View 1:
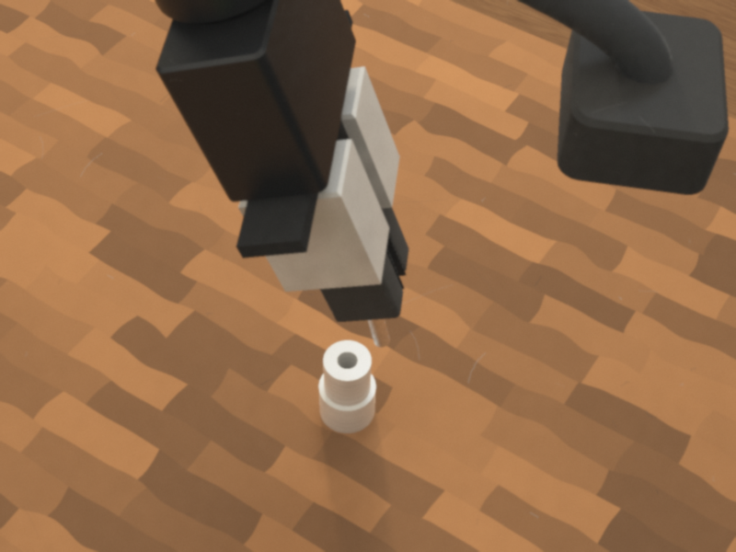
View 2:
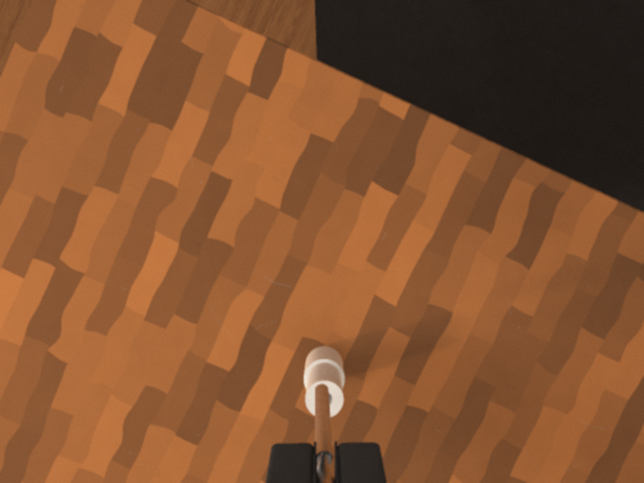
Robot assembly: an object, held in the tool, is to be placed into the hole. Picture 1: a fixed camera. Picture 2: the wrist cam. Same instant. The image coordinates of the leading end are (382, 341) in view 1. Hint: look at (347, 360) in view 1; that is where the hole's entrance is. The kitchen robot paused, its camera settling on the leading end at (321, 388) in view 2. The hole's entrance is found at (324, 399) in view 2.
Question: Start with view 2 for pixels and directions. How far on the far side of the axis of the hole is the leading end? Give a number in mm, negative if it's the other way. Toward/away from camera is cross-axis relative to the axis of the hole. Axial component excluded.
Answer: -12.7
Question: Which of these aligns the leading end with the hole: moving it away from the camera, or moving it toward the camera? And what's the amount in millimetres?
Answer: Away, 12.7 mm
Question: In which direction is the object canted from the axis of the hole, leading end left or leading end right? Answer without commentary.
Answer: Left
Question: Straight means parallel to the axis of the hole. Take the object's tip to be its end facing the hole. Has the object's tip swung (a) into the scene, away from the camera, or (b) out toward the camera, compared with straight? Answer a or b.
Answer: b
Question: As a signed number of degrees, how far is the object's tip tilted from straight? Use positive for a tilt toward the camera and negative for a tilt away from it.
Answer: +10°
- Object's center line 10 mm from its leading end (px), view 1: (378, 326)
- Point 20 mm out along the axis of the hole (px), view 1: (347, 330)
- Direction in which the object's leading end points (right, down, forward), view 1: [0.16, 0.59, 0.79]
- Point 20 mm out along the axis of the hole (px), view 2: (324, 428)
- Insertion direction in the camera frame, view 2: [0.00, -0.03, 1.00]
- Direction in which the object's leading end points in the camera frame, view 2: [-0.03, -0.21, 0.98]
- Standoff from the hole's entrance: 13.5 mm
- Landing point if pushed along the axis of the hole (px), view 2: (321, 373)
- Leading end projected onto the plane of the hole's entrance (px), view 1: (381, 361)
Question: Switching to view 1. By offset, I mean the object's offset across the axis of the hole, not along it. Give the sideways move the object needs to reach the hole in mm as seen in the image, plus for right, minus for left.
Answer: -12.8 mm
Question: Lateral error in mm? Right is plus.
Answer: 12.8 mm
